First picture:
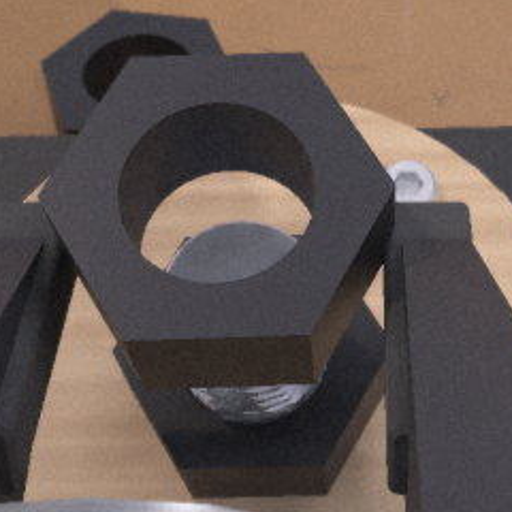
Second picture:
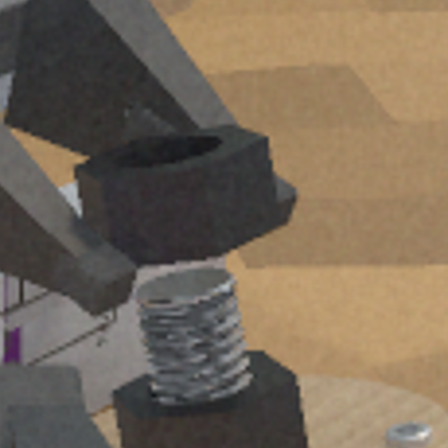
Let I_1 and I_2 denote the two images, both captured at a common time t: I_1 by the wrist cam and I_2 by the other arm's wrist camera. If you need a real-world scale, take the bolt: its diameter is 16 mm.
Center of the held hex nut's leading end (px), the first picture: (230, 252)
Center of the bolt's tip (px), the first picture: (240, 292)
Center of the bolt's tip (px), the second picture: (183, 283)
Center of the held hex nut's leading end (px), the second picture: (183, 239)
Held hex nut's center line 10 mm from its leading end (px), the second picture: (172, 175)
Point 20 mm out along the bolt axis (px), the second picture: (160, 156)
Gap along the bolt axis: 7.0 mm
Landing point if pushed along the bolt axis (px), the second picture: (191, 283)
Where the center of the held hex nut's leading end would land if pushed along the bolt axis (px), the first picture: (236, 280)
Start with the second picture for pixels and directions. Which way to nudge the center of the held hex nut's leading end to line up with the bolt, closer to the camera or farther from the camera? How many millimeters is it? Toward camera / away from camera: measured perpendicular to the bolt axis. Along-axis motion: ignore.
Farther, 0.6 mm
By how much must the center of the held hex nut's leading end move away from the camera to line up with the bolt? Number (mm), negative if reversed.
0.6
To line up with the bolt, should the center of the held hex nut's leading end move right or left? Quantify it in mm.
Left, 1.2 mm
